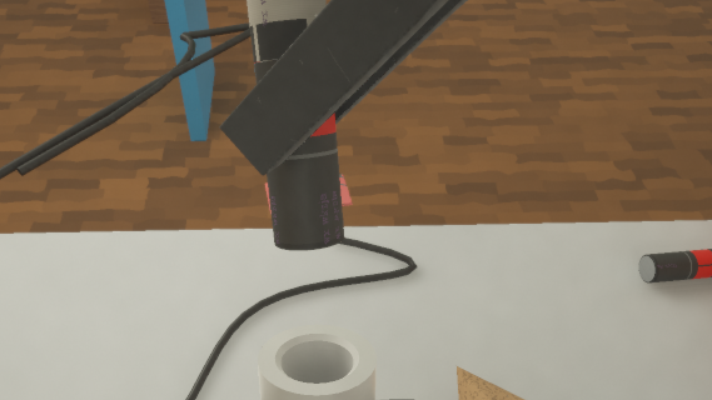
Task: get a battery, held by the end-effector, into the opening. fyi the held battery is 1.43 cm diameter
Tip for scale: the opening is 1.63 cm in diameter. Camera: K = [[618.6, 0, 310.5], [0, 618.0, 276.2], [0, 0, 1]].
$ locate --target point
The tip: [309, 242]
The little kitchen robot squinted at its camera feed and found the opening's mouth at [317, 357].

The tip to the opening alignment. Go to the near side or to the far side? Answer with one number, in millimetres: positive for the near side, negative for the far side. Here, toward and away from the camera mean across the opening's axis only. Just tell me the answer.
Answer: +1.8
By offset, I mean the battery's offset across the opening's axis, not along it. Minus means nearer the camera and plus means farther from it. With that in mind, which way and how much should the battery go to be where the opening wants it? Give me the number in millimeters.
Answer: -1.8 mm
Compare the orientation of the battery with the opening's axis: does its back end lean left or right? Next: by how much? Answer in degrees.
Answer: Left, 4°
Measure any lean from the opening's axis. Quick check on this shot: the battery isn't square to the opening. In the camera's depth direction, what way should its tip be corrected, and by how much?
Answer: Away from the camera, 11°
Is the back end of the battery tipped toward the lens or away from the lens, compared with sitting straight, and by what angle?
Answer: Away from the lens, 11°
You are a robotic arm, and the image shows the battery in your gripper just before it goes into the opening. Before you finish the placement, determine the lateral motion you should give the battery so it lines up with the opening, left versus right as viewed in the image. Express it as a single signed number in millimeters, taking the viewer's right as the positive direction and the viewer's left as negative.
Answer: +1.1 mm
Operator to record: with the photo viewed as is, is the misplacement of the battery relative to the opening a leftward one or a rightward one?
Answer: Leftward
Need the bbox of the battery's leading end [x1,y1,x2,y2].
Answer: [274, 233, 344, 251]
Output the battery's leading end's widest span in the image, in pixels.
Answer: 70 px
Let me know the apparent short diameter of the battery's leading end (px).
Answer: 17 px
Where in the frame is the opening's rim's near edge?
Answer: [317, 379]
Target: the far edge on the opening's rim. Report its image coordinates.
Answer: [316, 336]
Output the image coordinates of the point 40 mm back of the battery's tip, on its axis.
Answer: [289, 32]
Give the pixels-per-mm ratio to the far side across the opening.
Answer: 2.7
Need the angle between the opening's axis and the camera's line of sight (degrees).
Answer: 54°
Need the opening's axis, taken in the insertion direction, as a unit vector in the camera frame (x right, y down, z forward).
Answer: [0.02, 0.88, 0.48]
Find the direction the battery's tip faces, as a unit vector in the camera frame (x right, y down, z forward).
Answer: [0.09, 0.95, 0.30]
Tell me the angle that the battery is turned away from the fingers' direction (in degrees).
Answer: 53°
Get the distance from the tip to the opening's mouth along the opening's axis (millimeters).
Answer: 27.4 mm
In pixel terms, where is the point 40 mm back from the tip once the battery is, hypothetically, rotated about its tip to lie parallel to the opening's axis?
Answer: [304, 33]
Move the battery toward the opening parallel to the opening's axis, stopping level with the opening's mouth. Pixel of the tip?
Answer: [312, 352]
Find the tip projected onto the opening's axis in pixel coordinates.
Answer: [315, 246]
